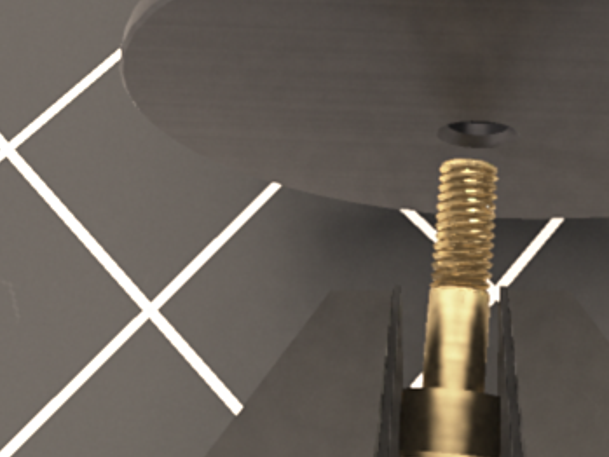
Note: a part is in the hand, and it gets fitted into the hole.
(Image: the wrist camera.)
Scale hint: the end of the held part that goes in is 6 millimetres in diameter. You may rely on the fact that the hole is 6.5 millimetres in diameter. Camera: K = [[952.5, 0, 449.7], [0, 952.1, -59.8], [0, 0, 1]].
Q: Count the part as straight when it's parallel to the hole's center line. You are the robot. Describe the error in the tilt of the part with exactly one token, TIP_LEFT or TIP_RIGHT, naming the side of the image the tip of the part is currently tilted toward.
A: TIP_RIGHT

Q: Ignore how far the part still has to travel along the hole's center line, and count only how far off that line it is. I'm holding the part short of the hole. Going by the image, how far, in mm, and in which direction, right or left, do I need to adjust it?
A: 1 mm, right

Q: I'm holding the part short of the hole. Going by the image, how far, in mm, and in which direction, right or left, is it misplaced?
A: 1 mm, left

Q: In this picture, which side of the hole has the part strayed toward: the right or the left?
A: It has strayed toward the left.
